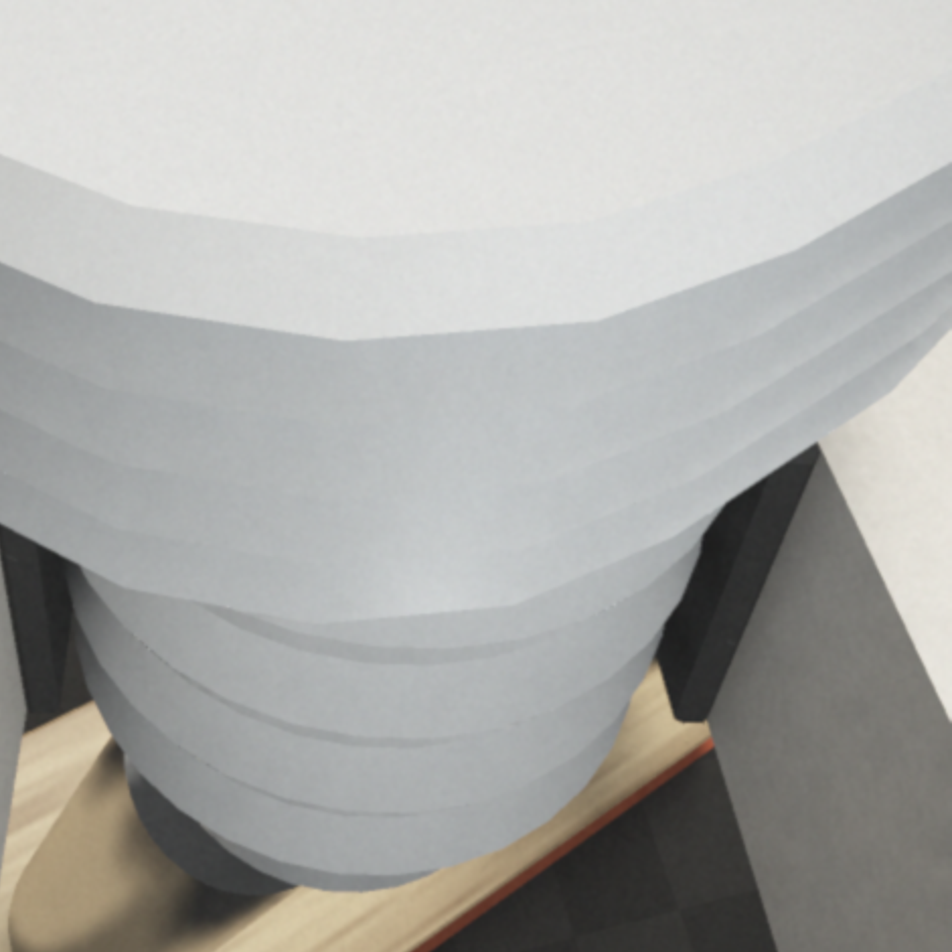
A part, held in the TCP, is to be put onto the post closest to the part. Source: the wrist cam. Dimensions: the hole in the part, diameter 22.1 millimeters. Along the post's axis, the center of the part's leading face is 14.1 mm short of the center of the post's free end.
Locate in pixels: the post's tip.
(246, 759)

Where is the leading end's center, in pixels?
(337, 703)

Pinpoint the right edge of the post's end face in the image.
(362, 770)

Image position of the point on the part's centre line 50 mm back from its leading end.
(399, 217)

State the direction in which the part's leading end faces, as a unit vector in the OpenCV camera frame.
[0.00, 0.72, 0.69]

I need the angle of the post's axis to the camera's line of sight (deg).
24.9 degrees

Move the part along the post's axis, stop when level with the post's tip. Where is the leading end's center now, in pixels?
(279, 761)

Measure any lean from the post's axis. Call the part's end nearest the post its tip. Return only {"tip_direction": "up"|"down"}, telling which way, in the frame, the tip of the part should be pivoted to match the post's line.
{"tip_direction": "up"}

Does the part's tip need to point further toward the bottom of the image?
No

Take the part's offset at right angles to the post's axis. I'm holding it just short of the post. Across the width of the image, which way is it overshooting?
To the right.
